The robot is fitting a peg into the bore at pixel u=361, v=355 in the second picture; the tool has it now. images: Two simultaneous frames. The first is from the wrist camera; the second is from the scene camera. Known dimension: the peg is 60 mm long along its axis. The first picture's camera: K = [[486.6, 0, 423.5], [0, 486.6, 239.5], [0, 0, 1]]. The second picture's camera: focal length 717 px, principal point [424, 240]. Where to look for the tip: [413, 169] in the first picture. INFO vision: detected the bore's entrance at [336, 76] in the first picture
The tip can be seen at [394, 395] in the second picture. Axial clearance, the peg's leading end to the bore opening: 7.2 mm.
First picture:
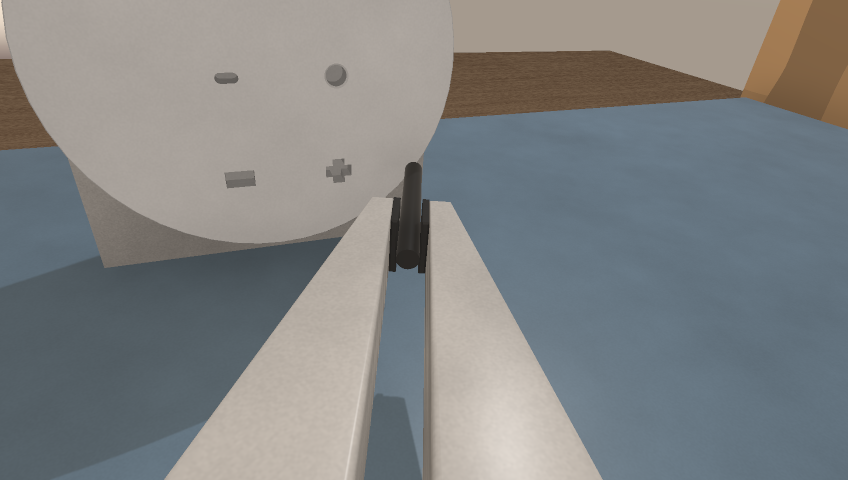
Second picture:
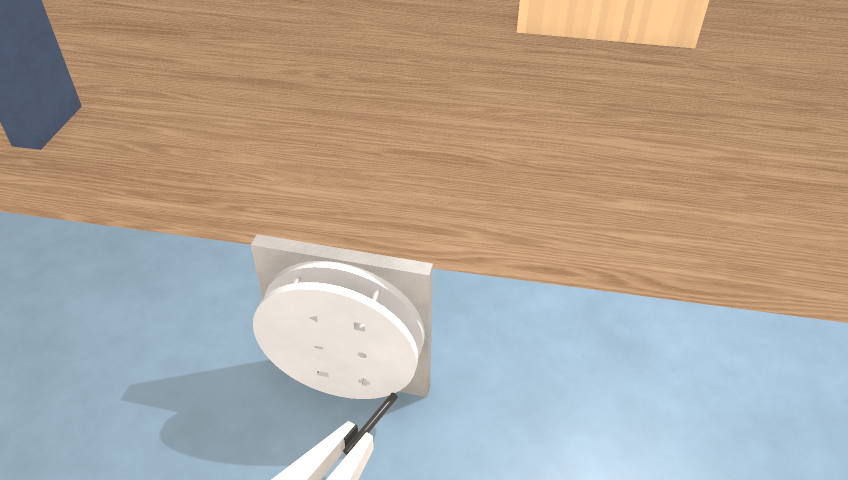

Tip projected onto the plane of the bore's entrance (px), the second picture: [396, 387]
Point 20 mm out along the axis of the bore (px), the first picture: [350, 92]
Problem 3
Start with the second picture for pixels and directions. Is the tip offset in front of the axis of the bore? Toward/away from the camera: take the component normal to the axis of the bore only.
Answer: No
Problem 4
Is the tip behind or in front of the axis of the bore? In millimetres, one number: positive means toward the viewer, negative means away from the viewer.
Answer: -26
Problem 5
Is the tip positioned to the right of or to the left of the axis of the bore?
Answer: Right
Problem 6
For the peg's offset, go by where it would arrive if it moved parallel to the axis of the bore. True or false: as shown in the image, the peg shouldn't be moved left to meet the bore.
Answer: False
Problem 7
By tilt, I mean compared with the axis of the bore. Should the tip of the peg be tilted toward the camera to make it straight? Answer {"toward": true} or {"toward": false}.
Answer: {"toward": false}
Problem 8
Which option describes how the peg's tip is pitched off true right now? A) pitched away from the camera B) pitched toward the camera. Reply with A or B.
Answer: B
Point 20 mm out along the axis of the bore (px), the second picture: [354, 377]
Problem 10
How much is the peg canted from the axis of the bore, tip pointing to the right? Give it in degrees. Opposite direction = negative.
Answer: 21
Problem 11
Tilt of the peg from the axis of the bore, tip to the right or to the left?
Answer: Right
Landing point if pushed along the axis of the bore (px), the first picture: [407, 162]
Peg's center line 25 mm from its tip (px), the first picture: [411, 200]
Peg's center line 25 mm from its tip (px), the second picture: [375, 418]
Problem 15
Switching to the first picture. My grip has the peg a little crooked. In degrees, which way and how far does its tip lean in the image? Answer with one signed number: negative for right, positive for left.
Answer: -21°
